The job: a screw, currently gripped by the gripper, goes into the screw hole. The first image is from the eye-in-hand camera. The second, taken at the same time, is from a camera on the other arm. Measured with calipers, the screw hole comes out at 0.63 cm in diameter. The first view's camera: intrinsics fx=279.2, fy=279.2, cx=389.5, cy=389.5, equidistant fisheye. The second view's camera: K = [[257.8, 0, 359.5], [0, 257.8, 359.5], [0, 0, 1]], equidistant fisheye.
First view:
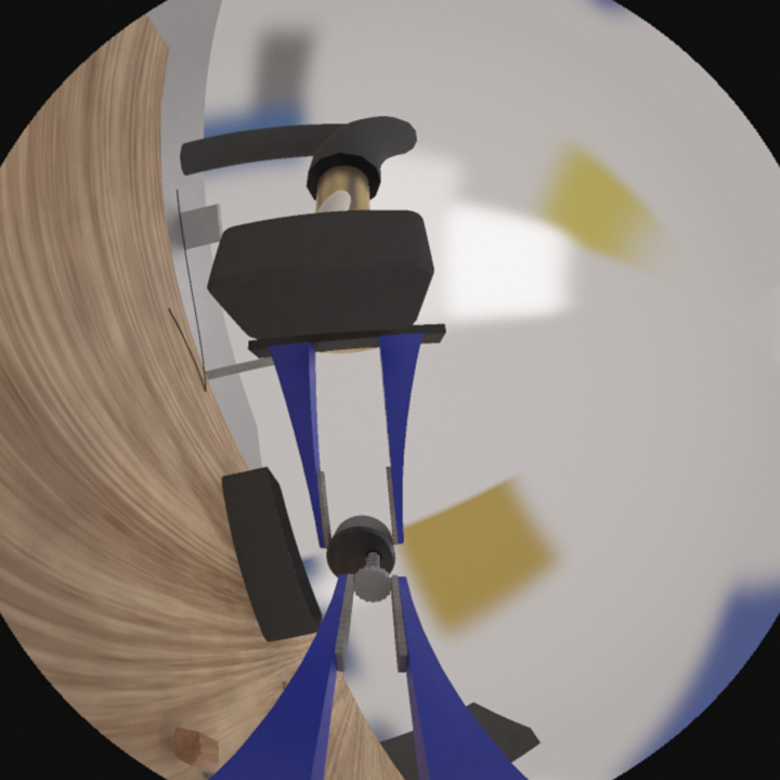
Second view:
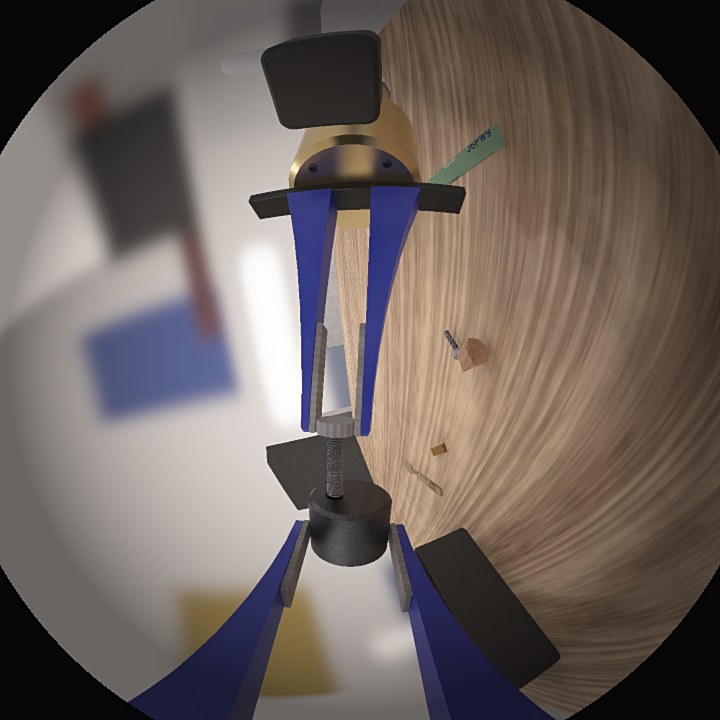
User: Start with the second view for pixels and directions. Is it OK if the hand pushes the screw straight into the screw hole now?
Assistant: Yes. It's lined up and straight, so push it straight in.
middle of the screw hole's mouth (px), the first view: (373, 557)
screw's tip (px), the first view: (373, 557)
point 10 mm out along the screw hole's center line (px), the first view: (372, 565)
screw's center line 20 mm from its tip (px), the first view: (372, 575)
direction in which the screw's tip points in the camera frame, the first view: [-0.05, 0.21, 0.98]
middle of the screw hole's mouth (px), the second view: (334, 495)
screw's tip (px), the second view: (334, 493)
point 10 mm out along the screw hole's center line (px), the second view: (335, 472)
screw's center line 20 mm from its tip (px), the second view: (335, 447)
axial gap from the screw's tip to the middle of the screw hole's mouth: 0.6 mm
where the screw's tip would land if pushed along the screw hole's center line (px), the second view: (334, 495)
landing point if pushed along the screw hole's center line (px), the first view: (373, 557)

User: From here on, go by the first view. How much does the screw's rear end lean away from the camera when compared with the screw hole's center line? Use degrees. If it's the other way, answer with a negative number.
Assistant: 0
